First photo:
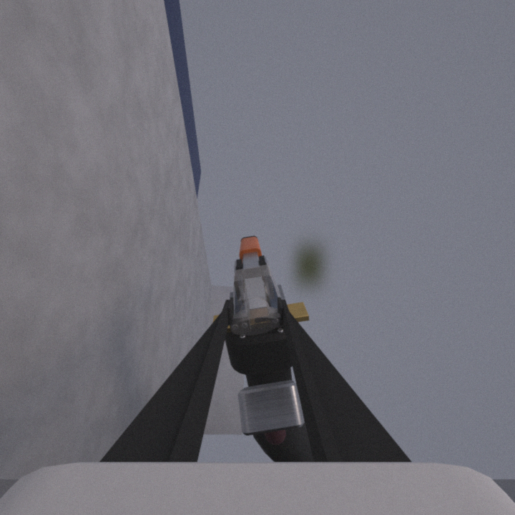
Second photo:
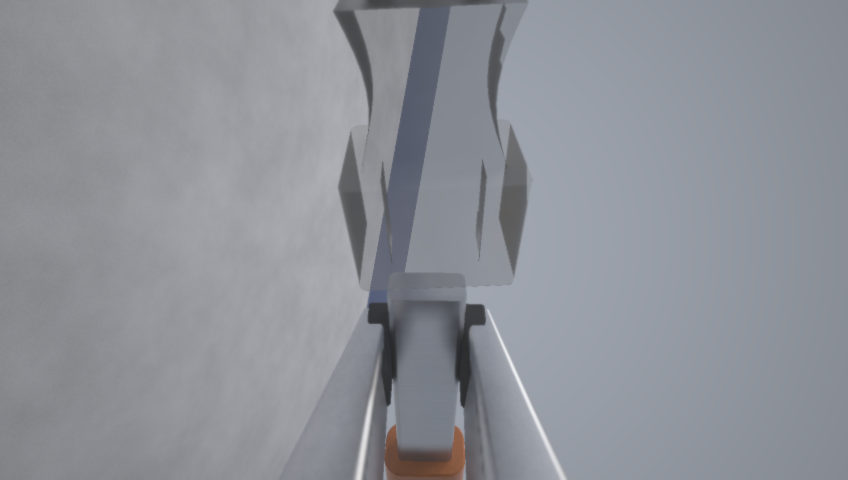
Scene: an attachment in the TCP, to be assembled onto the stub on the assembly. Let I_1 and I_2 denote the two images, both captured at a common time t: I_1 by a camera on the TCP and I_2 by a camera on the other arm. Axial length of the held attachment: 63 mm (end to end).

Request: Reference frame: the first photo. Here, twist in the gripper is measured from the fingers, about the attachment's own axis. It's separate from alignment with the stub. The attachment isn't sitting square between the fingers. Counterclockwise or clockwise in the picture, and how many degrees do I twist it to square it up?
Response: Clockwise, 10.4°

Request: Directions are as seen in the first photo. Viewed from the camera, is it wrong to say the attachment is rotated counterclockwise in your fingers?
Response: No

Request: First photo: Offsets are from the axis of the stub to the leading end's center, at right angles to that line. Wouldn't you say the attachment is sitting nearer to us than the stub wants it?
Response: No

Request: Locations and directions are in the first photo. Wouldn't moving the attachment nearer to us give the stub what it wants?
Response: Yes

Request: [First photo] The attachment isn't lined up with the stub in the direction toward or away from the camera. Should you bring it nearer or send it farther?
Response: Nearer

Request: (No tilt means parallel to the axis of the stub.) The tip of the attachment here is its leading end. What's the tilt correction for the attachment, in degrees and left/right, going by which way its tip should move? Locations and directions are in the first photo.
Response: 1.5° left

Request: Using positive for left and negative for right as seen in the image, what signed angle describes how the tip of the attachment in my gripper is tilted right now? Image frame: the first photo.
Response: -1.5°

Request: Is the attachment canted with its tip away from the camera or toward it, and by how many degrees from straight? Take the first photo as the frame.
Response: Tip toward the camera, 8.1°

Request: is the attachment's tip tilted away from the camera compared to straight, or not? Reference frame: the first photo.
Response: no

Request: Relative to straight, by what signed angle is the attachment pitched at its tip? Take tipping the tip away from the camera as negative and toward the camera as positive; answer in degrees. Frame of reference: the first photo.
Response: +8.1°

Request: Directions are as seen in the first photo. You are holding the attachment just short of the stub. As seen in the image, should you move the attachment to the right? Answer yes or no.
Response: No

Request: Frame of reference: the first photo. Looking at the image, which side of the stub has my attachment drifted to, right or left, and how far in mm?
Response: Right, 1.4 mm

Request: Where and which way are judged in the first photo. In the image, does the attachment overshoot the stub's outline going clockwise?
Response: No.

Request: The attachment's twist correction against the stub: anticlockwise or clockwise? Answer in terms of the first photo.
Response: The twist correction is clockwise.

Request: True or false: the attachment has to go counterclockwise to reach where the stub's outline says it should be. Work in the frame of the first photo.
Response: False.
